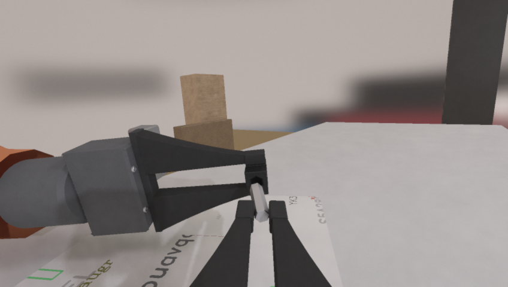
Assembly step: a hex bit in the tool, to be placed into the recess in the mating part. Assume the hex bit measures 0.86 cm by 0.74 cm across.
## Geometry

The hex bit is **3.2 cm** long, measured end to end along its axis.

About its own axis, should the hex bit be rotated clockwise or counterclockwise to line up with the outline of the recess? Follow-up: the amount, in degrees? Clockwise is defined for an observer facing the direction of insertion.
21° counterclockwise
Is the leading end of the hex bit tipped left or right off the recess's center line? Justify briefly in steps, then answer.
Leading end at [255, 188]
30 mm back along its center line: [261, 214]
If it were straight, that would be at [254, 215]
The difference has a component of 7.3 px right
At about 1.84 px/mm, that's 7.3 / 1.84 = 4.0 mm
Its back end leans asin(4.0 / 30) = 8° that way, so its leading end points left
Answer: left
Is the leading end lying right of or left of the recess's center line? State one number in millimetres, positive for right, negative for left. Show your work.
Leading end at [255, 188], recess at [256, 183]
Gap along the axis ≈ 10.6 mm
Pushed straight in, it lands at [256, 180]
Its miss has a component of 0.4 px left
Scale that way ≈ 1.41 px/mm
Offset = 0.4 / 1.41 = 0.3 mm
Answer: -0.3
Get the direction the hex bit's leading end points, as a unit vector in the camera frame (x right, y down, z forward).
[-0.10, -0.30, 0.95]
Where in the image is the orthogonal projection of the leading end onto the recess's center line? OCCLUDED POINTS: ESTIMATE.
[256, 190]
